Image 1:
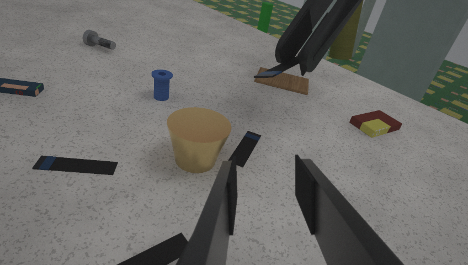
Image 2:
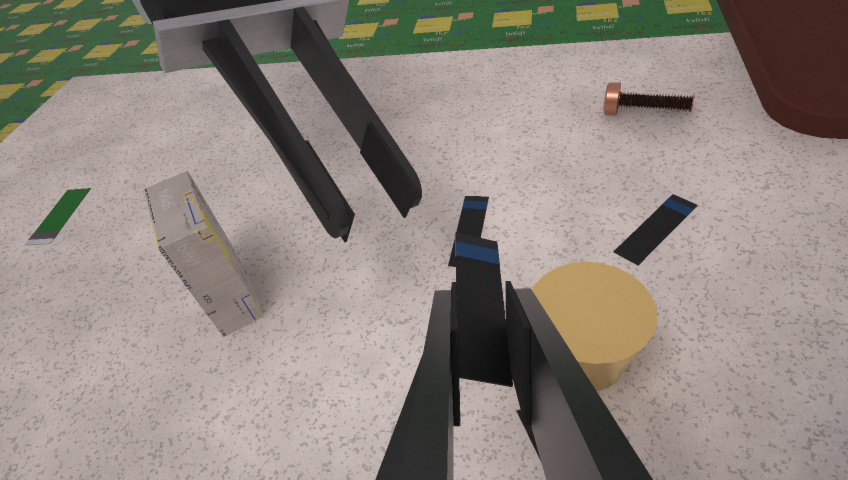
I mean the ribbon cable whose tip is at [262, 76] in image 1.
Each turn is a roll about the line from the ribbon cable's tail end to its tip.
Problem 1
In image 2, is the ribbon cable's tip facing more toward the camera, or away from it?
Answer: away
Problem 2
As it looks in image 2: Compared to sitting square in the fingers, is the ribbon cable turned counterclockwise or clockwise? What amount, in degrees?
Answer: clockwise, 18°
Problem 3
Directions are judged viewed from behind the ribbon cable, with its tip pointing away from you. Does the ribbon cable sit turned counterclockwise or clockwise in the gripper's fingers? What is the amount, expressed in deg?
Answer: clockwise, 18°
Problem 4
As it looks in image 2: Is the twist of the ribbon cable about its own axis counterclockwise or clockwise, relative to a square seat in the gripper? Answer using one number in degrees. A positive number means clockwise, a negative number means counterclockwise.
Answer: 18
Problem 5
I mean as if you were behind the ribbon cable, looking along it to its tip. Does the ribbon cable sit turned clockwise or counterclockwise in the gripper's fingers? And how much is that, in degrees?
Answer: clockwise, 18°
